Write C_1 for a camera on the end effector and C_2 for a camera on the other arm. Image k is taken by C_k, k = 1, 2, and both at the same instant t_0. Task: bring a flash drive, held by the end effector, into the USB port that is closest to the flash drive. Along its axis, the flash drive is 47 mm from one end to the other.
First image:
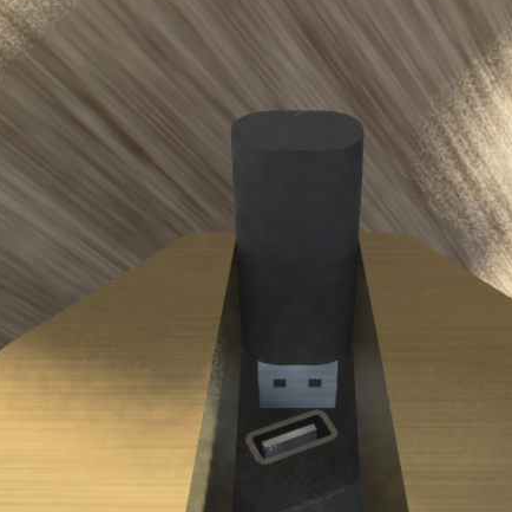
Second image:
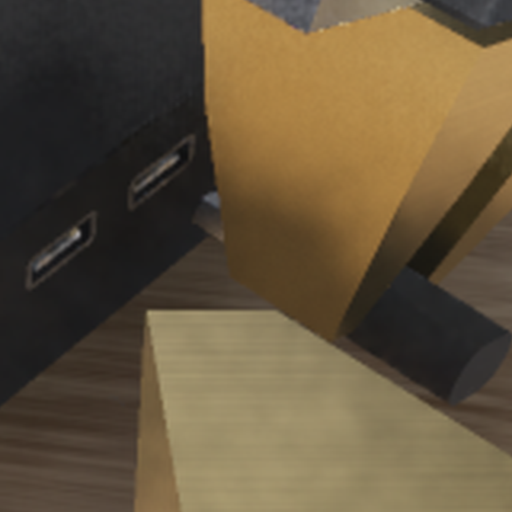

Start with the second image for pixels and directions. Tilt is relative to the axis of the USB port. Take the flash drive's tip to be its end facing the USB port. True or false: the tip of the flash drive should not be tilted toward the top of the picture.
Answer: False
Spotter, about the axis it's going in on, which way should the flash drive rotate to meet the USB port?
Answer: Counterclockwise
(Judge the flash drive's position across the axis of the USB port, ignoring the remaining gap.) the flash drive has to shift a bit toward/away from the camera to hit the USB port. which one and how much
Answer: away, 1.7 mm
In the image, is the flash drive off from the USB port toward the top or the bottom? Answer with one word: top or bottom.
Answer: top
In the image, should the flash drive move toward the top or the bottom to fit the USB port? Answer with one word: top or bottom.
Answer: bottom
